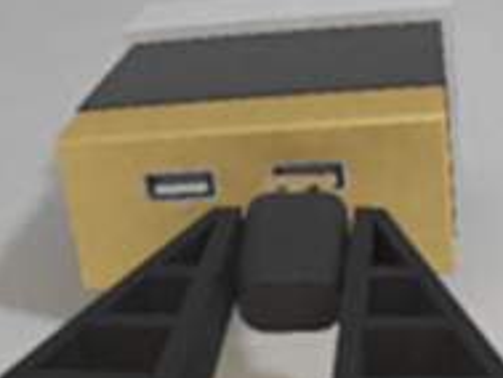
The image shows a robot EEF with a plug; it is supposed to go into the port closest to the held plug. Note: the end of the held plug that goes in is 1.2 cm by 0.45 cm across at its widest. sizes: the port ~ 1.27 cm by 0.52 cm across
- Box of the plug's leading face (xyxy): [263, 174, 334, 200]
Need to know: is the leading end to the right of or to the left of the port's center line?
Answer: Left
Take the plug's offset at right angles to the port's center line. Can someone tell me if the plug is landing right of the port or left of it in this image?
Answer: It's landing left of it.
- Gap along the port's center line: 6.9 mm
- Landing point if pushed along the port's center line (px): [303, 172]
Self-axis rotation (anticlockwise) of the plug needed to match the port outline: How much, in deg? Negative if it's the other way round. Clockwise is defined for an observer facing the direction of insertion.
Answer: 4
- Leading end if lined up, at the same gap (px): [304, 193]
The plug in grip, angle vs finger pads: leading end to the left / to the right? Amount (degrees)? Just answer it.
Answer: 4 degrees left
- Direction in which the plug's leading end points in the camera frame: [-0.07, -0.38, 0.92]
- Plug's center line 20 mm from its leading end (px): [295, 237]
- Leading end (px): [299, 187]
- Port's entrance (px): [308, 177]
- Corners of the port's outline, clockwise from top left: [271, 166], [342, 162], [345, 189], [274, 193]
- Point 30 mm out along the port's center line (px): [290, 253]
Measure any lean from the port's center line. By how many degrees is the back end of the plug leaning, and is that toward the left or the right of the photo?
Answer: 4°, toward the right.
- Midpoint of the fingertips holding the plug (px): [299, 236]
